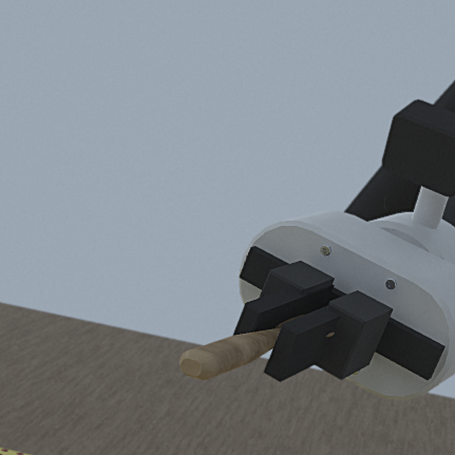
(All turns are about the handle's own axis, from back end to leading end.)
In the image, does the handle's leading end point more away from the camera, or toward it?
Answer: Toward
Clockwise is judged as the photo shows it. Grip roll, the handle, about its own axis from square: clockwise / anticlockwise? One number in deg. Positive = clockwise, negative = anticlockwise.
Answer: -14
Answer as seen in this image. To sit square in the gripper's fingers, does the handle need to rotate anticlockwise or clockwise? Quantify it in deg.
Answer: 14° clockwise
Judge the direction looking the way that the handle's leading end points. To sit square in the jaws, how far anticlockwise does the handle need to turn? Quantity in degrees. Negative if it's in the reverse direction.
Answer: 14
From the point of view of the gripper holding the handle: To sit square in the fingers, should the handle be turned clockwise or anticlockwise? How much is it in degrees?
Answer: 14° anticlockwise
